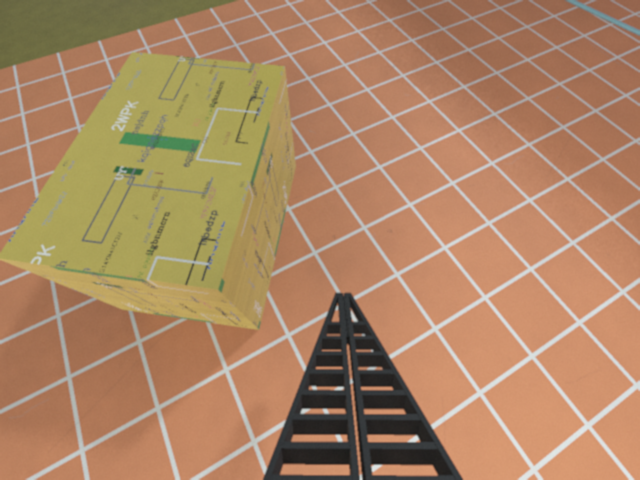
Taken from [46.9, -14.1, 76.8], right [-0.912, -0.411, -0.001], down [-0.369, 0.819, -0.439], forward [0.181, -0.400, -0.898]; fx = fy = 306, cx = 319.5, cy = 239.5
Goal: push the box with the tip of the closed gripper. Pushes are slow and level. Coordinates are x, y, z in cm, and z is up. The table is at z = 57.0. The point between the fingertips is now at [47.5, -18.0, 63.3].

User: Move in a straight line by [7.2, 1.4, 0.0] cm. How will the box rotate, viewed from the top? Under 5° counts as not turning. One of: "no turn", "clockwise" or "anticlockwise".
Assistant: clockwise
